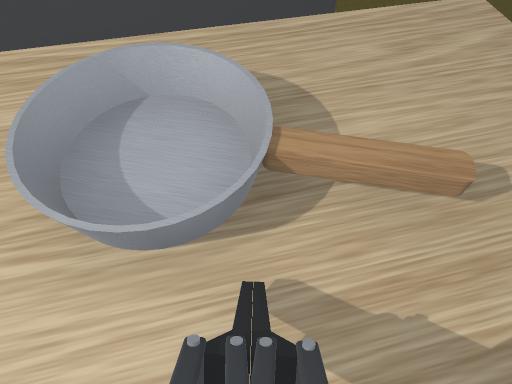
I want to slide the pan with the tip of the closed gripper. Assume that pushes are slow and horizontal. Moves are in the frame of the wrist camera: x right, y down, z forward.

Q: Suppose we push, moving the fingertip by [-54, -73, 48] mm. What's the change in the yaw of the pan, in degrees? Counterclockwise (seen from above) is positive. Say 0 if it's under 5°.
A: 0
